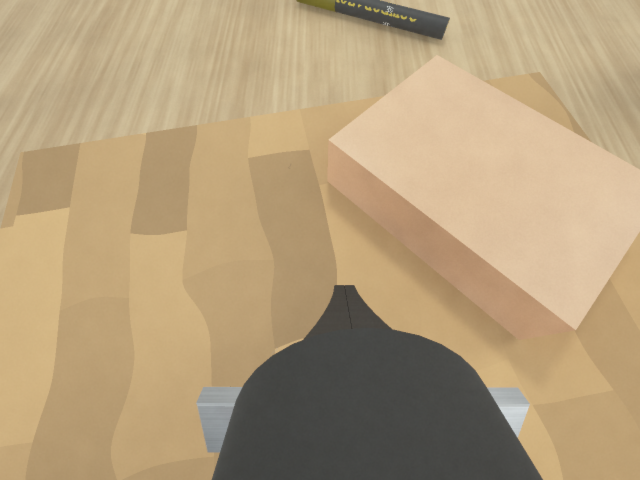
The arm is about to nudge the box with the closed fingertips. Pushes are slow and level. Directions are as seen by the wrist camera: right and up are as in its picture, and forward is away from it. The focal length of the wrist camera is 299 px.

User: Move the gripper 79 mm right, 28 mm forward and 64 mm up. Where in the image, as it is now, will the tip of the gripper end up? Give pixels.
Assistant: [479, 172]

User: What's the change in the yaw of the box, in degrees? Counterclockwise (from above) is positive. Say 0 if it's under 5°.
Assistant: 0

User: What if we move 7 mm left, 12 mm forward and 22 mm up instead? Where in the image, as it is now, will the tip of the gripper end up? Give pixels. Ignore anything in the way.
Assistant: [328, 246]

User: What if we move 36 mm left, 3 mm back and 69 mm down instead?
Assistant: [267, 442]
